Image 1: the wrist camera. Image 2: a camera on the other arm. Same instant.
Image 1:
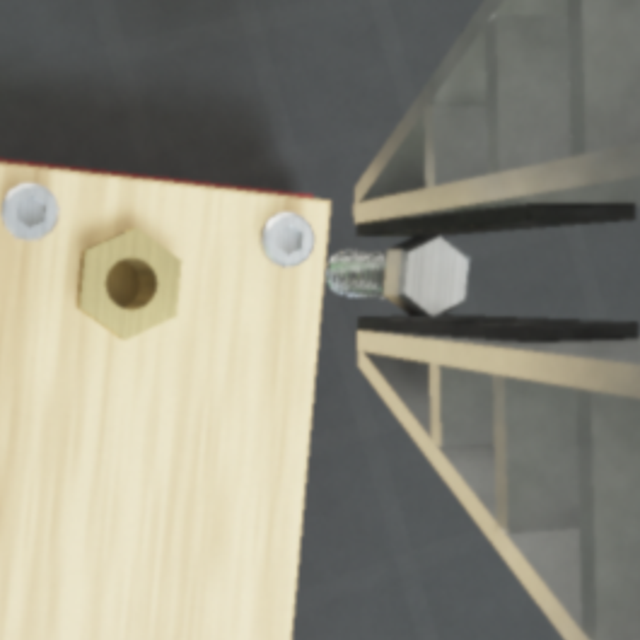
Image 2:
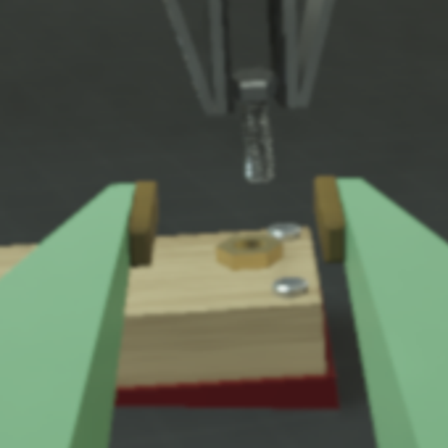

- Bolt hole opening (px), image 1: [131, 283]
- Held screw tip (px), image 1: [345, 272]
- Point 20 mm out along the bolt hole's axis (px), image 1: [165, 283]
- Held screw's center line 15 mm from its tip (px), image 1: [412, 275]
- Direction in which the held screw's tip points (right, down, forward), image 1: [-0.43, -0.01, 0.90]
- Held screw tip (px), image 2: [260, 176]
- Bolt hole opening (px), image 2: [248, 244]
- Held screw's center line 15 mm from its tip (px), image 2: [254, 100]
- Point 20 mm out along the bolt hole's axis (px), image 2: [242, 147]
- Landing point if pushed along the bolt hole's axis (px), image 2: [266, 278]
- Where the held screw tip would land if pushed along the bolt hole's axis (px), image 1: [295, 274]
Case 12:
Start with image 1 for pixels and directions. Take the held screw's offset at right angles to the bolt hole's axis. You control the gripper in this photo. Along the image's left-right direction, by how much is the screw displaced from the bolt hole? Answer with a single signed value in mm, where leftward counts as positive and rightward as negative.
-20.1 mm
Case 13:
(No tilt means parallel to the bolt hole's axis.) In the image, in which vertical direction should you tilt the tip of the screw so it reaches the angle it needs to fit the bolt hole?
Down
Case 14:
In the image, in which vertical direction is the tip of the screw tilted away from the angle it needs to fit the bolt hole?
Up
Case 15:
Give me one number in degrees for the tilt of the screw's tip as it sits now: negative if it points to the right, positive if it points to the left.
+8.9°
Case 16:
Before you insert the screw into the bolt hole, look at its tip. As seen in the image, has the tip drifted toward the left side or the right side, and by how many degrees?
The left side, 8.9 degrees
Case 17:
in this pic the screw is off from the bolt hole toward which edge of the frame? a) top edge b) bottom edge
a
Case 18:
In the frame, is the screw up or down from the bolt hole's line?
It's up from the line in the frame.
